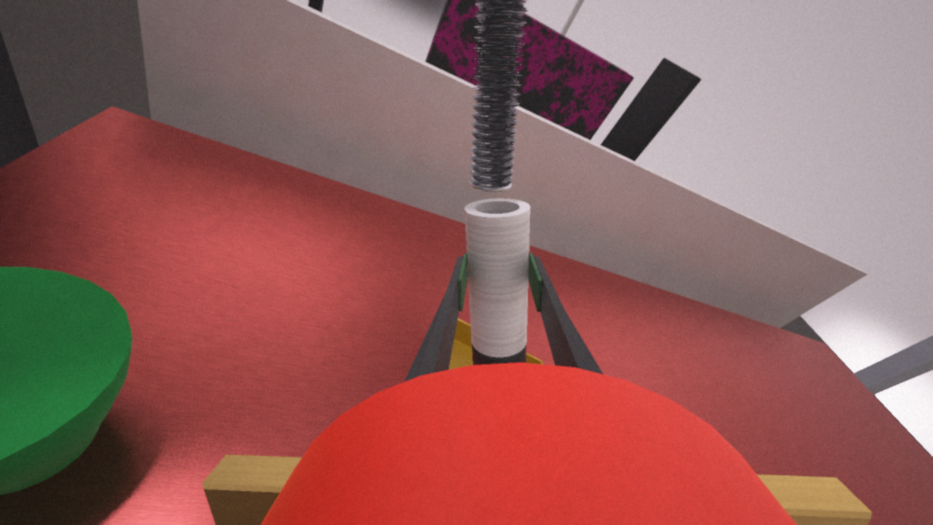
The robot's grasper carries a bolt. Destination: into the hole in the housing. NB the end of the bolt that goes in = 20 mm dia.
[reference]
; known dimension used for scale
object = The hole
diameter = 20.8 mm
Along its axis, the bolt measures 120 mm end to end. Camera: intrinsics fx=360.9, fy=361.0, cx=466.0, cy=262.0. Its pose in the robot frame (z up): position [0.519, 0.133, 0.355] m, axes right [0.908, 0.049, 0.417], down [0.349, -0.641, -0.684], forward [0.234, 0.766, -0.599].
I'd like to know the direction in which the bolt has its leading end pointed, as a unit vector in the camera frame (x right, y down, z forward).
[-0.03, 0.87, 0.48]
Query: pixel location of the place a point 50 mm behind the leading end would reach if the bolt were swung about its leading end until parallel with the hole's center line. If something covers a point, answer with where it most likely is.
x=488, y=62
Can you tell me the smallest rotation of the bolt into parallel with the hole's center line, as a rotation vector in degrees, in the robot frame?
[-4, -4, -1]
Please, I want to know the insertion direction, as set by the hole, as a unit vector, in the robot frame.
[0.46, -0.26, -0.85]
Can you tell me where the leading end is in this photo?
x=490, y=185
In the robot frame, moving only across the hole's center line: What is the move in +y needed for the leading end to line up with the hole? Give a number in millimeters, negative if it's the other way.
-3.7
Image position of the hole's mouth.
x=497, y=207
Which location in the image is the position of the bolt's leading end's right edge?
x=510, y=186
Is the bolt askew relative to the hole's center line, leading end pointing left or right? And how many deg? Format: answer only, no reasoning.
Left, 5 deg
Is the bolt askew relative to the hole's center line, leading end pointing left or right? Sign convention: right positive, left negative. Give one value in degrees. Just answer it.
-5
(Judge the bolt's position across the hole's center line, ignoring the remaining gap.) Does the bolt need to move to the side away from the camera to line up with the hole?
No
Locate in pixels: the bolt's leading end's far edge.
x=490, y=180
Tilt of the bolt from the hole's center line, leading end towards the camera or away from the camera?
Away
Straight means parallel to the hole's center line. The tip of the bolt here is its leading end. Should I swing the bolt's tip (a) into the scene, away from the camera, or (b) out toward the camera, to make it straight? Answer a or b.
b
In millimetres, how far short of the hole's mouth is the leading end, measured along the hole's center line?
9.2 mm
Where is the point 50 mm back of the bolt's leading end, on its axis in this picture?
x=498, y=61
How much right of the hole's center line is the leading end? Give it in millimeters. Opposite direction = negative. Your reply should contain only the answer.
-2.8
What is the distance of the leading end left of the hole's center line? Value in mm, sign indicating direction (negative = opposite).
2.8
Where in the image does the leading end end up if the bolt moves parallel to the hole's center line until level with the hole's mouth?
x=491, y=205
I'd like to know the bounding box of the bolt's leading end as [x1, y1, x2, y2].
[471, 180, 510, 191]
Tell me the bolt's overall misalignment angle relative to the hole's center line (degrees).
6 deg
